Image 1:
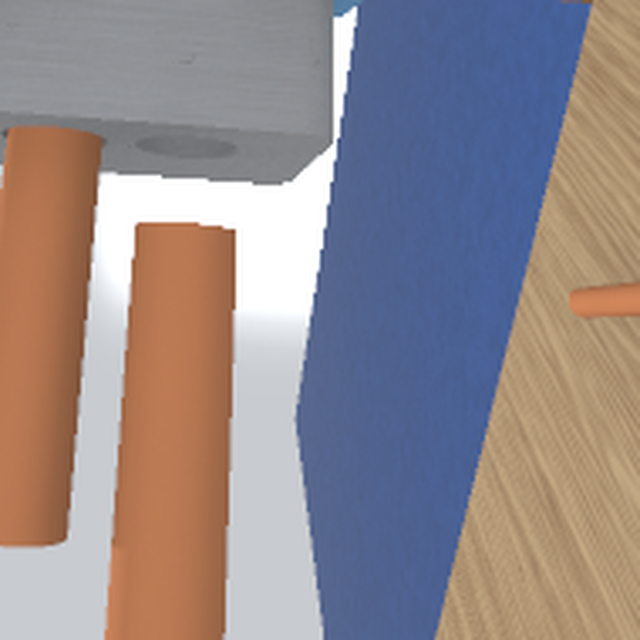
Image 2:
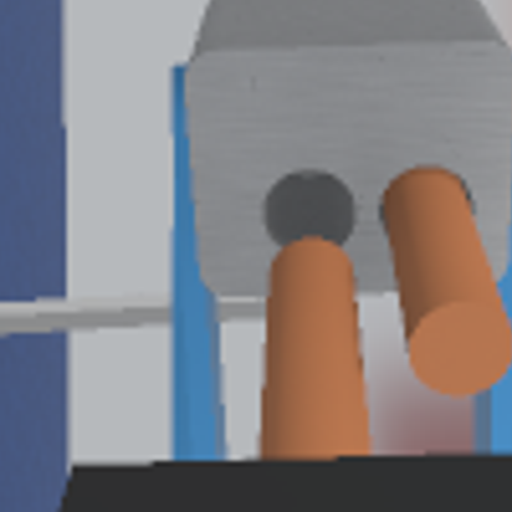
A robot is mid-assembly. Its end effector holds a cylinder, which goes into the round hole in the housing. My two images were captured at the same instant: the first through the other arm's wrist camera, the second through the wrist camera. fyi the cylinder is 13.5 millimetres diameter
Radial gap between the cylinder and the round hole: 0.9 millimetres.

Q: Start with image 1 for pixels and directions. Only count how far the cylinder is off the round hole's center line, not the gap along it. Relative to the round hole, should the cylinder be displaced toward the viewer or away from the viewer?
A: Away from the viewer

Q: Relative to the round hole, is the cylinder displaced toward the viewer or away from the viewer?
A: Toward the viewer
